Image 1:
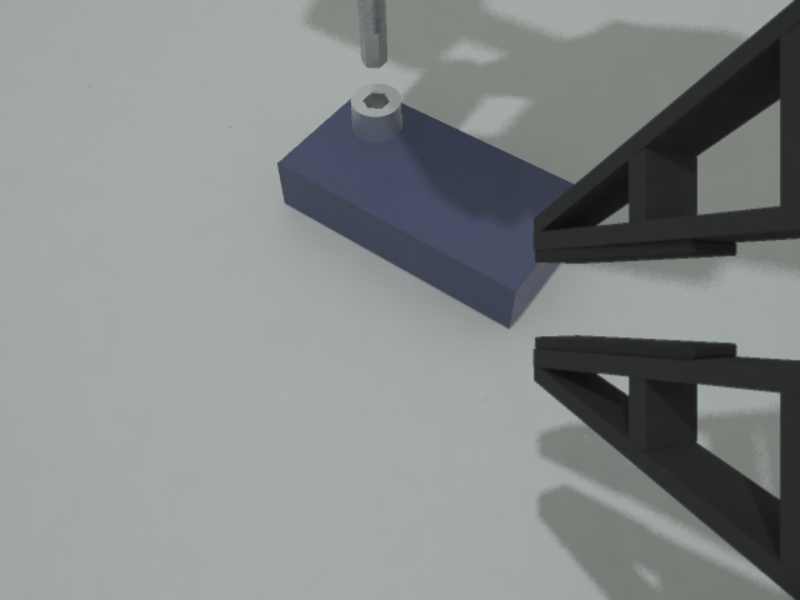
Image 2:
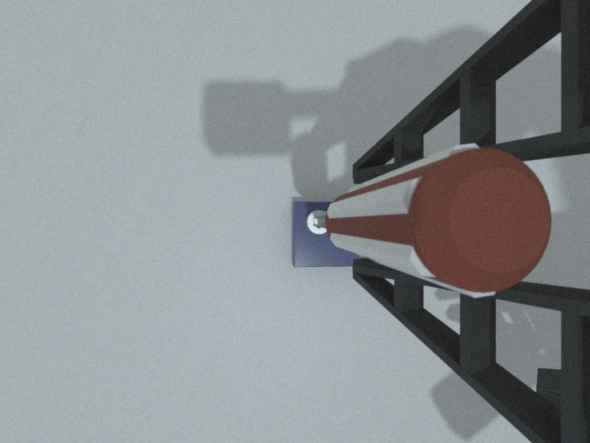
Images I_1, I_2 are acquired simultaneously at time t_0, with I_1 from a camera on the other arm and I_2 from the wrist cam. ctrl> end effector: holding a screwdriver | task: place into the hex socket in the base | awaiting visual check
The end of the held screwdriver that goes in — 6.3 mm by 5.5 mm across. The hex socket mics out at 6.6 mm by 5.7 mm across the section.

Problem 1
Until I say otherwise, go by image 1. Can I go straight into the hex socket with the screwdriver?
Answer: Yes. It's lined up and straight, so guide it straight in.
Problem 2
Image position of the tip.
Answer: (374, 61)
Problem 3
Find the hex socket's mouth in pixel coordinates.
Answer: (376, 99)
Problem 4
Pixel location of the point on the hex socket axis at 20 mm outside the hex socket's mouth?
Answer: (373, 30)
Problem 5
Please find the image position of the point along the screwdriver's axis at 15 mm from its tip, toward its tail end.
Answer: (371, 5)
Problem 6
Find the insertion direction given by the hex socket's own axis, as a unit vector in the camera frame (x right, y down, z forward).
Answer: [0.01, 0.59, 0.81]
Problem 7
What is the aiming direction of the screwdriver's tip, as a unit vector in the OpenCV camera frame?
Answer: [0.01, 0.58, 0.81]
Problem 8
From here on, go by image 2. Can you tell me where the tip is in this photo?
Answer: (322, 221)
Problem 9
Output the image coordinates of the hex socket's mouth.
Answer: (319, 222)
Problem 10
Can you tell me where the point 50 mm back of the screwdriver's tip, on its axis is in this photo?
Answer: (346, 221)
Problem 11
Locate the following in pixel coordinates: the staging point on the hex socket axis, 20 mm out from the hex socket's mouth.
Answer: (325, 221)
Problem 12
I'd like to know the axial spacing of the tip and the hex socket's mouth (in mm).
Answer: 11.4 mm
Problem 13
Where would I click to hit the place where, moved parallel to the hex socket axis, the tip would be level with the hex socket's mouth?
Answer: (319, 222)
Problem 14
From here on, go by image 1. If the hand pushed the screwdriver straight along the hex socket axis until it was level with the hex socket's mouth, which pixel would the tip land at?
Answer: (376, 99)
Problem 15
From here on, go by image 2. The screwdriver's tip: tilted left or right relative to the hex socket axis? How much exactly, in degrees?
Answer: 0.0°
